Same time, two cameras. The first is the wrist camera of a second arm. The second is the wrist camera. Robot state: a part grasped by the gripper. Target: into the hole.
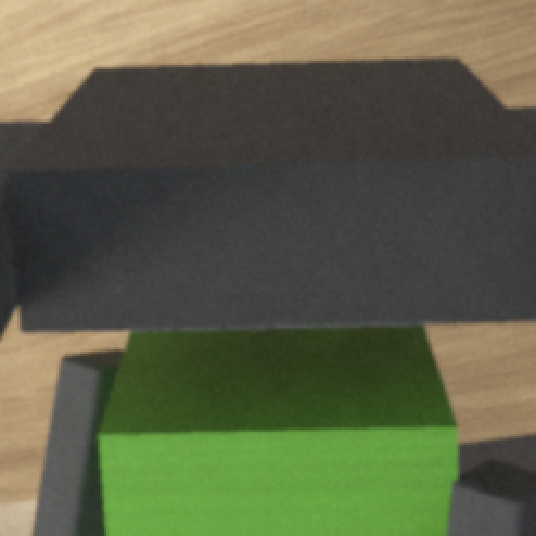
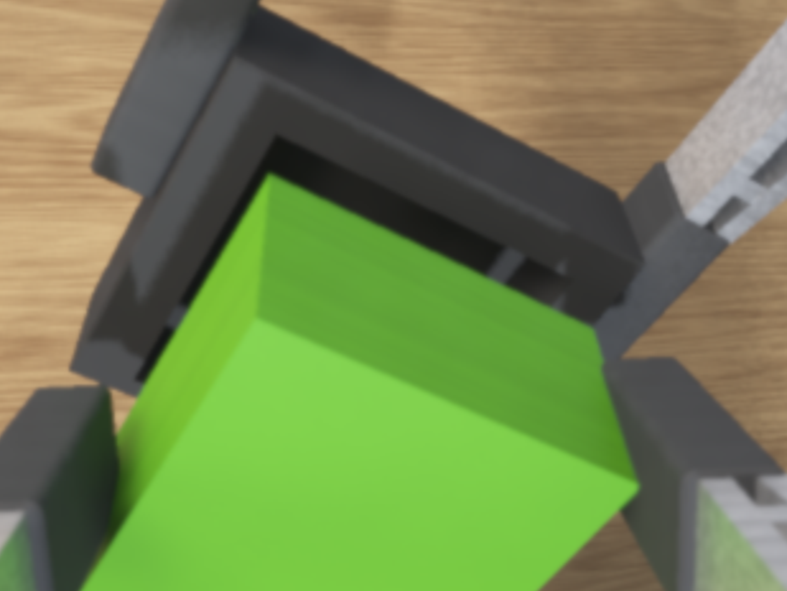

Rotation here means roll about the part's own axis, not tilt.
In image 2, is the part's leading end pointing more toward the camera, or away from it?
away
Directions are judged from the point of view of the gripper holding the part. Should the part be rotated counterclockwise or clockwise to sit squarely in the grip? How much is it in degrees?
counterclockwise, 32°
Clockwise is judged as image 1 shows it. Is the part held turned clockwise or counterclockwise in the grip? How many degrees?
counterclockwise, 32°
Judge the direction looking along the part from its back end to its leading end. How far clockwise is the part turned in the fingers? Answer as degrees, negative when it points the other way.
+32
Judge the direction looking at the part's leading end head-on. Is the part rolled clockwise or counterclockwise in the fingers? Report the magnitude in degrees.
counterclockwise, 32°
